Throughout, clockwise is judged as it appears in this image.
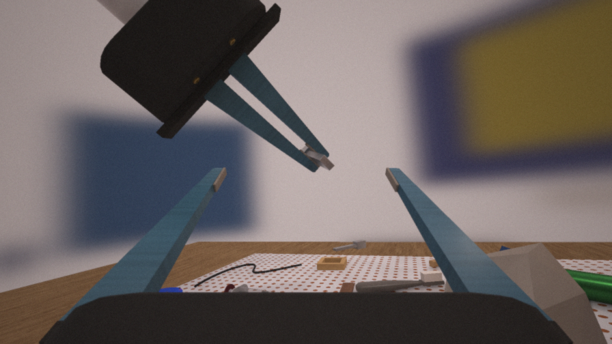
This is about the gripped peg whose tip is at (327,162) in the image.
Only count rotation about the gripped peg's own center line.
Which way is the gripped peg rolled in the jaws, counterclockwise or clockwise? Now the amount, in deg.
clockwise, 2.6°

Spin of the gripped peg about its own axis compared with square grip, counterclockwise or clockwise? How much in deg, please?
clockwise, 2.6°
